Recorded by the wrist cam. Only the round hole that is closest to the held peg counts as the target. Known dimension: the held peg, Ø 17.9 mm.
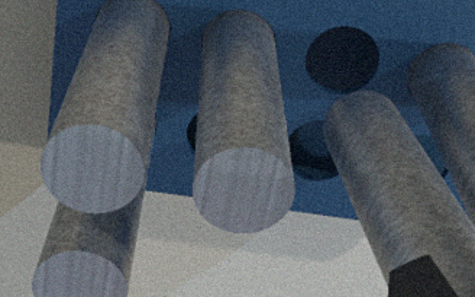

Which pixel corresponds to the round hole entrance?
[342, 61]

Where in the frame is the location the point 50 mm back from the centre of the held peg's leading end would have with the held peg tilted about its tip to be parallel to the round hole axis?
[403, 260]

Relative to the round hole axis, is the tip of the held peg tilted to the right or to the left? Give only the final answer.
left

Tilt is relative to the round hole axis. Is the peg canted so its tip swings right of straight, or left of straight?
Left

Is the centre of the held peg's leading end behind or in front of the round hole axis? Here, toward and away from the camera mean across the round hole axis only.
behind

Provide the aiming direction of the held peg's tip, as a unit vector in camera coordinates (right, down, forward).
[-0.09, -0.43, 0.90]

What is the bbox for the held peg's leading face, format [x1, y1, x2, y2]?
[323, 90, 398, 160]

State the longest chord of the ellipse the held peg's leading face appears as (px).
78 px

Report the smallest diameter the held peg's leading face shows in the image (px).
67 px

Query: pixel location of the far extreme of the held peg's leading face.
[371, 158]

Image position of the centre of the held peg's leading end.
[361, 126]

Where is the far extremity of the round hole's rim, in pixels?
[352, 92]
